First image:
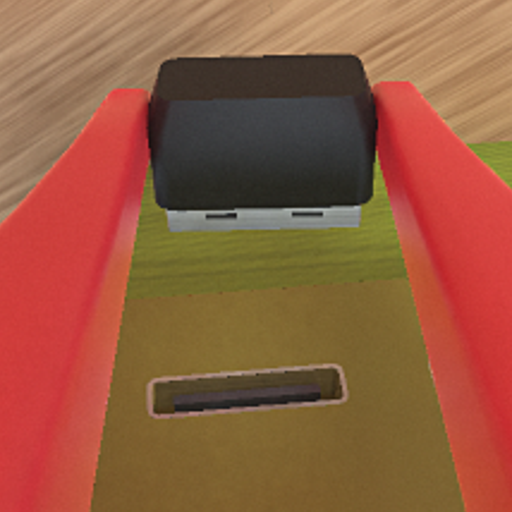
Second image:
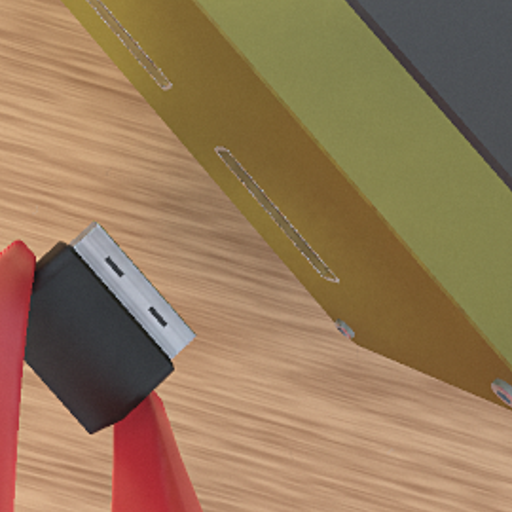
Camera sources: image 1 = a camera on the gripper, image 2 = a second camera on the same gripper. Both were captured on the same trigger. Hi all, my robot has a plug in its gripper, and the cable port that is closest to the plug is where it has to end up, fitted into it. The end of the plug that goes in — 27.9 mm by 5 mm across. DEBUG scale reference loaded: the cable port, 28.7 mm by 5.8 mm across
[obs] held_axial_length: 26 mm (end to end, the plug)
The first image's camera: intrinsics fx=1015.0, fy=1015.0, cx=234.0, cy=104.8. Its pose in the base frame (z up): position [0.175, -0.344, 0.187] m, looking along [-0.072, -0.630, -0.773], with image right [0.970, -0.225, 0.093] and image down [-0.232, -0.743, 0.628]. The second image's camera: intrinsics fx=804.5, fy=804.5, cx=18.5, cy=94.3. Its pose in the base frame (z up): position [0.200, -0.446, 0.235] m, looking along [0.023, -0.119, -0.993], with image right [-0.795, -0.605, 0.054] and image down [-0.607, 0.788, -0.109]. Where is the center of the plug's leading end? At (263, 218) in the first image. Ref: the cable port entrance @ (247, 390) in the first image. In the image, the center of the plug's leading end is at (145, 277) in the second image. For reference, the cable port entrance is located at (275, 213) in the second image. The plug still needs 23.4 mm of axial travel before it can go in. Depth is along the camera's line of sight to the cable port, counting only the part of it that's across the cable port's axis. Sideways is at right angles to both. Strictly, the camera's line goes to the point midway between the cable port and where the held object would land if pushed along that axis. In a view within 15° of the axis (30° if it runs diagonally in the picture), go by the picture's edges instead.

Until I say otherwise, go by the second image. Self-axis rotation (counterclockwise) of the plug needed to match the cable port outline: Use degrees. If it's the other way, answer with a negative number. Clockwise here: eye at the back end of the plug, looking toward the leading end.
5
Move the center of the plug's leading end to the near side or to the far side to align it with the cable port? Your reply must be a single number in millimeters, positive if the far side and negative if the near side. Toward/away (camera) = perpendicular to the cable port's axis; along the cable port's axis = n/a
-11.8
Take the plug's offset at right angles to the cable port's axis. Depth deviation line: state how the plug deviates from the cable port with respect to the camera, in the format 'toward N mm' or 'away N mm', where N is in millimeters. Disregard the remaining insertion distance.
away 11.8 mm
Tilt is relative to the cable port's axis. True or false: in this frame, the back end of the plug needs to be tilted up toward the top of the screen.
True
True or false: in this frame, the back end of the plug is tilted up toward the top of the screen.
False
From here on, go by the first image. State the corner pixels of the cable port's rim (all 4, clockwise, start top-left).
(151, 382), (337, 367), (344, 399), (152, 415)
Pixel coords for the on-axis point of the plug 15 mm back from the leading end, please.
(262, 141)
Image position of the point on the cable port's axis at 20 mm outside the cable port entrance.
(247, 304)
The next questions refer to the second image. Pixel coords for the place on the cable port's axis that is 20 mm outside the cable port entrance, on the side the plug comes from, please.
(190, 290)
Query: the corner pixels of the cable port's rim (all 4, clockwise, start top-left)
(216, 151), (226, 149), (337, 280), (322, 276)
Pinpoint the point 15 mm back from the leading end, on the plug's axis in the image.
(85, 332)
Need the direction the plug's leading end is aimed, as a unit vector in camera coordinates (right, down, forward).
[0.75, -0.66, 0.11]
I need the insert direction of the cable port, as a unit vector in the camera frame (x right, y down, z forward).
[0.76, -0.63, 0.11]
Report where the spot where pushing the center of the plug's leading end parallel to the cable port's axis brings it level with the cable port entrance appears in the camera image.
(237, 196)
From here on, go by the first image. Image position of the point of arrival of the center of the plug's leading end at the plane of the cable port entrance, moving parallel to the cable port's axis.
(262, 320)
